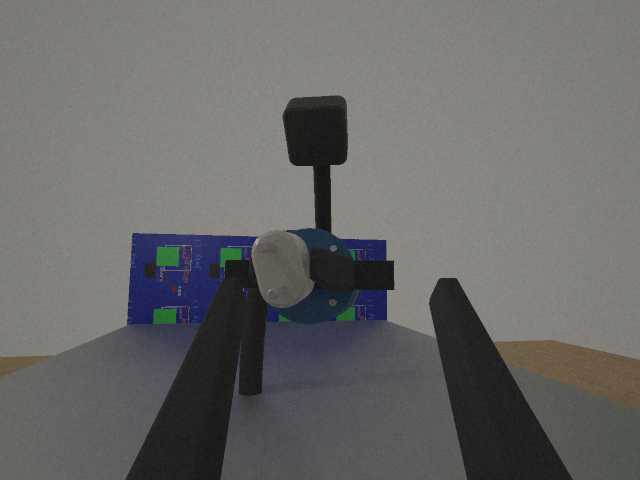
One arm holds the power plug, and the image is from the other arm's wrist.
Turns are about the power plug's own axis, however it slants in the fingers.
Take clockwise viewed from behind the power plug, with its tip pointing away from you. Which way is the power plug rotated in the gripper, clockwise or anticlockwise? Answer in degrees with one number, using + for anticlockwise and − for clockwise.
-14.9
